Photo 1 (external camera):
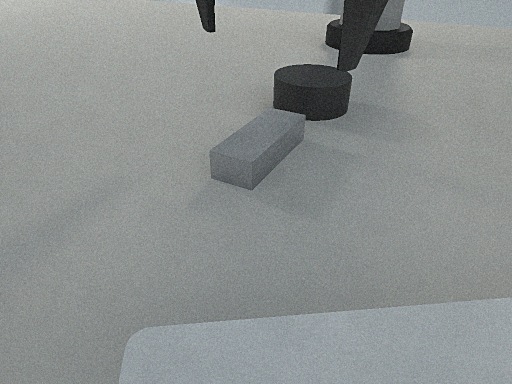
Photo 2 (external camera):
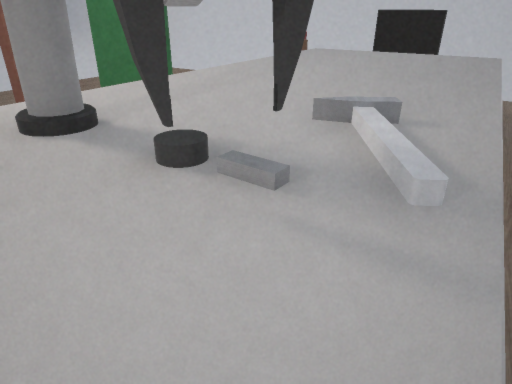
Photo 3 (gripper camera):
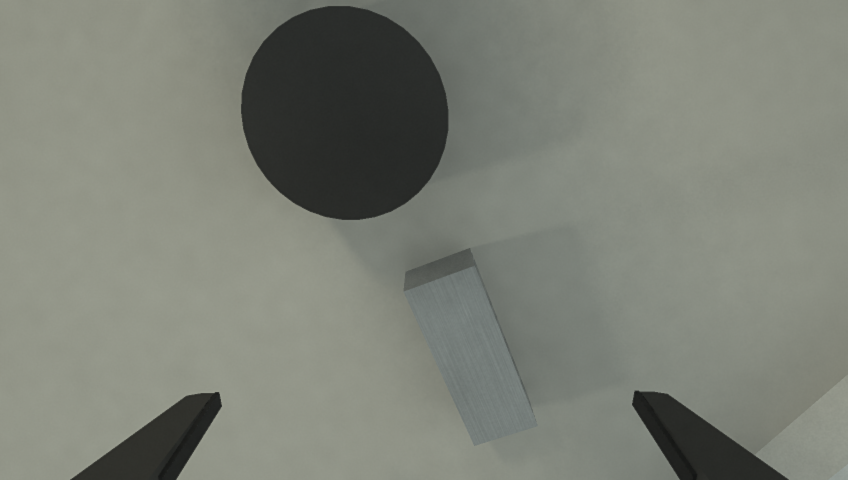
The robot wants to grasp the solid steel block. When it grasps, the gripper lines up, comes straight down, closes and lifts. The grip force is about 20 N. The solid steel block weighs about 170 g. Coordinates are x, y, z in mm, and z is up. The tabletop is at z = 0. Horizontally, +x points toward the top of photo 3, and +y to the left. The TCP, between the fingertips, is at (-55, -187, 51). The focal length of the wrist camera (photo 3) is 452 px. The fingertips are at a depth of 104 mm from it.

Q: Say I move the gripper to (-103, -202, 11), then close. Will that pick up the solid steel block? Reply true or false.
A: false

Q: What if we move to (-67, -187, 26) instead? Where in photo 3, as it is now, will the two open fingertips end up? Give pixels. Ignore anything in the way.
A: (263, 376) and (589, 375)

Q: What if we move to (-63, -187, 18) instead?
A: (270, 346) and (581, 345)

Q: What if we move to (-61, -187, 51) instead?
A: (224, 419) and (628, 417)

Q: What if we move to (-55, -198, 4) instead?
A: (315, 302) and (603, 301)

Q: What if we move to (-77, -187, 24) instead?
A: (270, 396) and (582, 395)
